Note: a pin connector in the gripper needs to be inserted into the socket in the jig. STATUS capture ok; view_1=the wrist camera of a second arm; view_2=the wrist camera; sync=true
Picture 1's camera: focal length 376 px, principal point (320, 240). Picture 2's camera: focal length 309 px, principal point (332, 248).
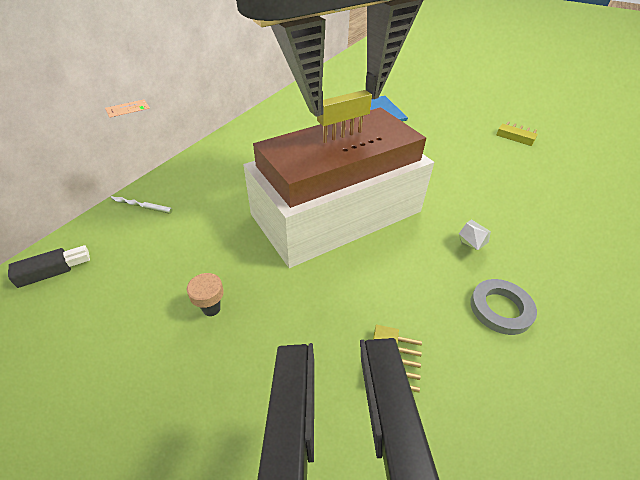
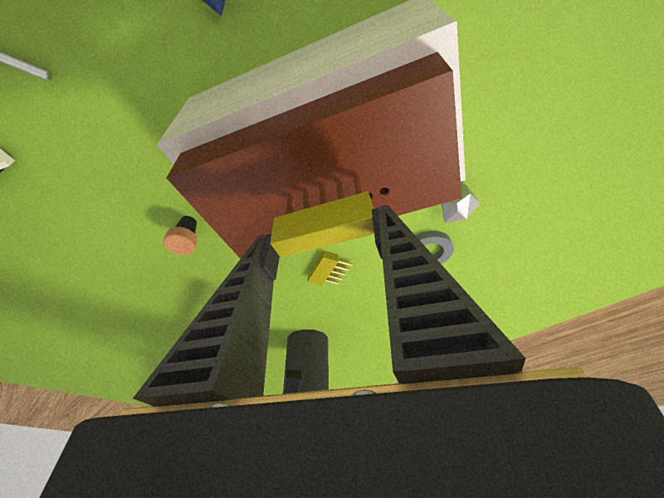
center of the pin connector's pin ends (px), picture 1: (342, 136)
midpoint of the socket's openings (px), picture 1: (362, 144)
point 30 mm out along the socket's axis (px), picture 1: (366, 107)
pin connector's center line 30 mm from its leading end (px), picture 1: (345, 99)
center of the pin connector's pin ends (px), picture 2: (323, 189)
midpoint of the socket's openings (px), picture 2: (351, 201)
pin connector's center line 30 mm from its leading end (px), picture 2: (323, 236)
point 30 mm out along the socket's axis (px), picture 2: (356, 247)
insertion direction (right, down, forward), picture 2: [-0.02, -0.74, 0.67]
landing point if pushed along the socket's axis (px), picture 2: (323, 186)
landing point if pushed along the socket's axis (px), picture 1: (342, 139)
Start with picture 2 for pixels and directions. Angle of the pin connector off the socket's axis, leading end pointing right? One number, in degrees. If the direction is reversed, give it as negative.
0.0
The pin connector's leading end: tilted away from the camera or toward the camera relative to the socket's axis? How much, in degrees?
0.0°
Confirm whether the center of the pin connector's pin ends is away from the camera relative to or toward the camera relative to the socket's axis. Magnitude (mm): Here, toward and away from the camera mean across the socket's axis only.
toward, 10 mm
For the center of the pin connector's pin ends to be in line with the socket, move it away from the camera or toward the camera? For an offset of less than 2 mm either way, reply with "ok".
away
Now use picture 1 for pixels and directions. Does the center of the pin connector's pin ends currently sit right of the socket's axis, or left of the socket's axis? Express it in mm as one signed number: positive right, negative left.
-16
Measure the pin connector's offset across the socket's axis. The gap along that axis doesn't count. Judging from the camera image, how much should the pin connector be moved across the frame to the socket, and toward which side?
16 mm toward the right
